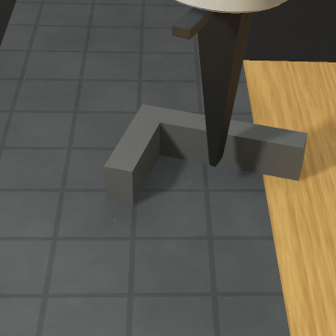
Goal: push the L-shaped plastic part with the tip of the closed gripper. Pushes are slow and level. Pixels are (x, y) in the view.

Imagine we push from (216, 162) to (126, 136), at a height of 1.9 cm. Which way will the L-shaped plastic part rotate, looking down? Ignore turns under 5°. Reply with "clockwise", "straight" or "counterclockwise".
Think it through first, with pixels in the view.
In the view, it goes mostly left.
The center of mass is at (191, 147). Projected to the push's height, it's at (191, 142).
The push's line passes below the center of mass.
Pushing left, below the center of mass, turns it clockwise.
Answer: clockwise
